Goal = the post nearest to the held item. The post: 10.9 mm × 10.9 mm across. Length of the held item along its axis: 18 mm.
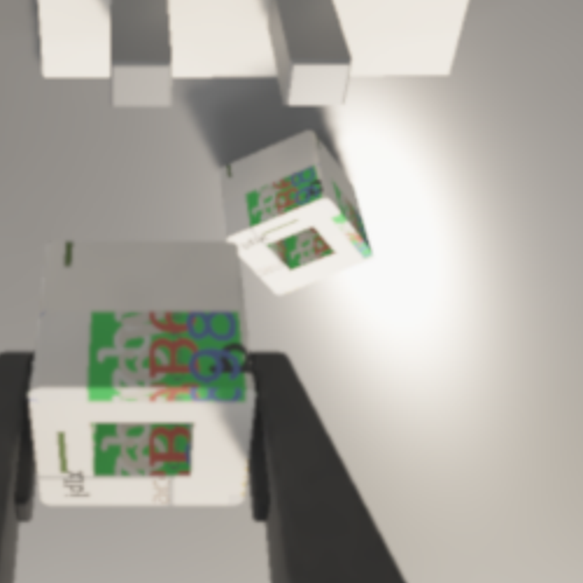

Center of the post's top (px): (140, 86)
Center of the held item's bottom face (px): (142, 299)
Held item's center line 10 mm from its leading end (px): (142, 376)
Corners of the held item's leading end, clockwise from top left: (45, 239), (238, 239), (229, 354), (55, 354)
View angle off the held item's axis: 56 deg
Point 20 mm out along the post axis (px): (143, 182)
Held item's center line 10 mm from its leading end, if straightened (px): (143, 377)
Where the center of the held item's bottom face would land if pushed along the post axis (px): (137, 74)

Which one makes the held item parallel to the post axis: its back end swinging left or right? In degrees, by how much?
1 deg right

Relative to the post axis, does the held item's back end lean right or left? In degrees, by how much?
1 deg left

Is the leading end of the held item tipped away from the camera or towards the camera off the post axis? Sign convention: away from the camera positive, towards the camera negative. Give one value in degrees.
2

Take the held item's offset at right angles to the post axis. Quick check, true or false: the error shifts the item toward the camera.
True
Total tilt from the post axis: 2 deg
